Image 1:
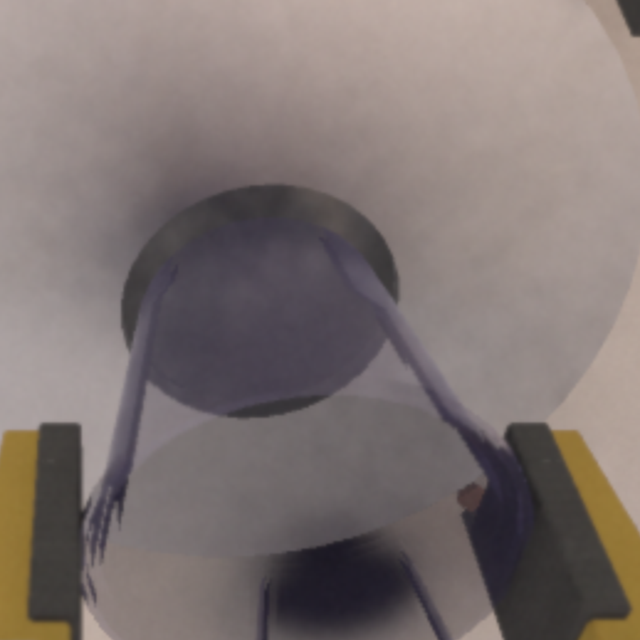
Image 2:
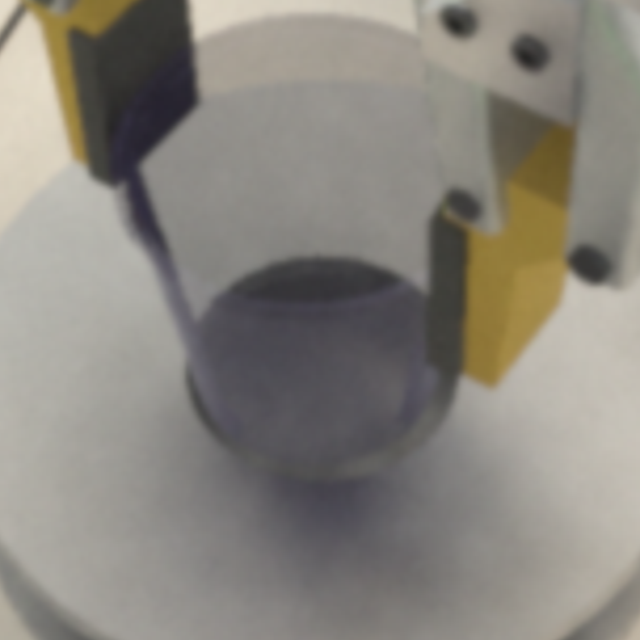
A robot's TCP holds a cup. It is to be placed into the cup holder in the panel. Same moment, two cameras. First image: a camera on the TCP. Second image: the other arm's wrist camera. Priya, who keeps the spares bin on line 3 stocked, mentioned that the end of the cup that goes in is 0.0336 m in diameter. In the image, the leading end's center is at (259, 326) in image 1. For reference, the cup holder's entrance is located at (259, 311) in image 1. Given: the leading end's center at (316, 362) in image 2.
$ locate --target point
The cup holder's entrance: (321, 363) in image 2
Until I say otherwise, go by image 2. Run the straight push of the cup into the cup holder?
Yes. It's lined up and straight, so slide it straight in.
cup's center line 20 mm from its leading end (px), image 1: (276, 419)
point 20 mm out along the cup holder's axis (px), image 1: (275, 403)
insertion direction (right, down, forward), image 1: [-0.02, -0.70, 0.71]
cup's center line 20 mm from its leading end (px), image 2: (312, 272)
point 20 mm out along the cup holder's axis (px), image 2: (317, 273)
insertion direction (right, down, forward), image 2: [0.07, 0.71, 0.70]
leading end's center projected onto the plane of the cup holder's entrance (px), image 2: (316, 369)
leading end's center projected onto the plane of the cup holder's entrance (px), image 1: (258, 319)
